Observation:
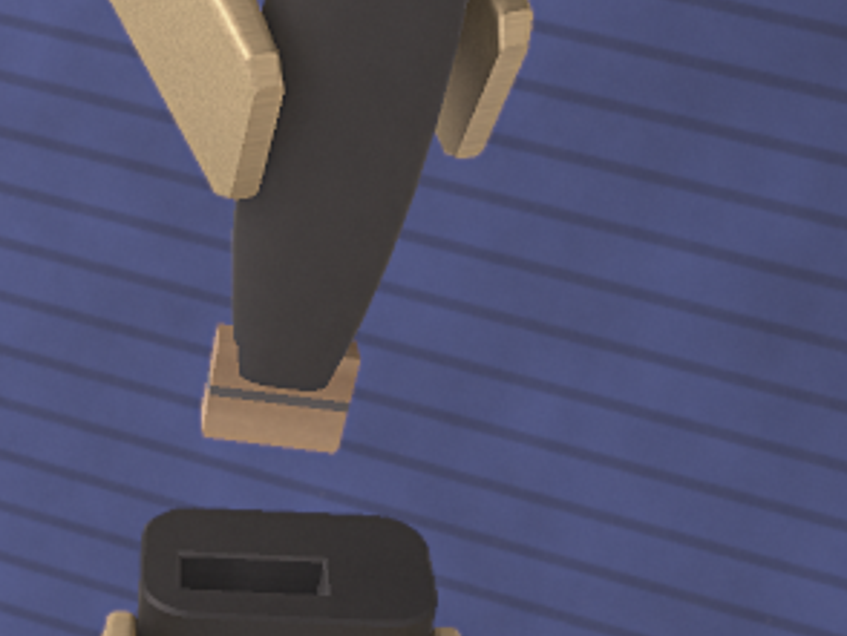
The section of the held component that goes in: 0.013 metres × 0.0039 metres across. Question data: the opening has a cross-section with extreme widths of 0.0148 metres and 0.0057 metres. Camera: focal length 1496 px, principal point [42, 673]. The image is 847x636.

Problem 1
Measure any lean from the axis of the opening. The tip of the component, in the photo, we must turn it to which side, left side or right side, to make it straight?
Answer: right
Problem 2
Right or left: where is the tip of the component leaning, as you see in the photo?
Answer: left
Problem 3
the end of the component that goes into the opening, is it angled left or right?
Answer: left
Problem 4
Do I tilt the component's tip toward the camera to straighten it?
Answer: No.
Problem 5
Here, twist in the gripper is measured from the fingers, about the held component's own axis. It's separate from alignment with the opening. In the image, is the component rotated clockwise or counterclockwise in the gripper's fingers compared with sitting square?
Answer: clockwise
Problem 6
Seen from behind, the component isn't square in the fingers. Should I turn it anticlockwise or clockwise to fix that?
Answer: anticlockwise
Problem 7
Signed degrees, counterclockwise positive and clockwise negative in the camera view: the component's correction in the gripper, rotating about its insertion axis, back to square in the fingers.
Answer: 18°
